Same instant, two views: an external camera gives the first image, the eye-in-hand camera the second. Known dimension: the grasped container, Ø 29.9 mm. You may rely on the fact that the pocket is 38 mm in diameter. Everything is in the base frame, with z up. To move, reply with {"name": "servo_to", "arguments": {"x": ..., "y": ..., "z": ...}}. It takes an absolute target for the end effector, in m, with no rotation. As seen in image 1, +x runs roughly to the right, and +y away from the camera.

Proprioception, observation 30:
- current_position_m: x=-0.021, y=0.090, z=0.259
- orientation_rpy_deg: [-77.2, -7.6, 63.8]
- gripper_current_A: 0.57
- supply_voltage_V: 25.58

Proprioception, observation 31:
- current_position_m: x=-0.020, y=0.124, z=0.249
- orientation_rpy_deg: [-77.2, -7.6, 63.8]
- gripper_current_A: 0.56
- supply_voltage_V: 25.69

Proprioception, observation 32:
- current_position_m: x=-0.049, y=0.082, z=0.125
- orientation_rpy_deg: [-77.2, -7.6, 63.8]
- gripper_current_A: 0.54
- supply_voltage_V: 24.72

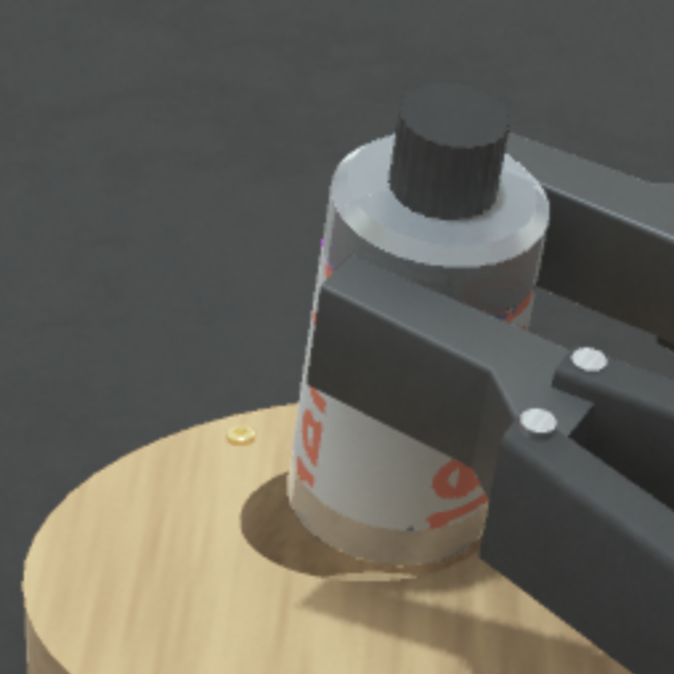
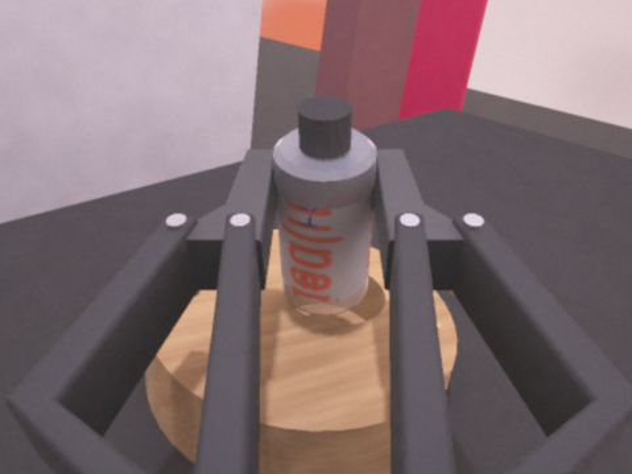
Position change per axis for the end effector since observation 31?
x=-0.029, y=-0.042, z=-0.124
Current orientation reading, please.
[-77.2, -7.6, 63.8]
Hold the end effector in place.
{"name": "servo_to", "arguments": {"x": -0.049, "y": 0.082, "z": 0.125}}
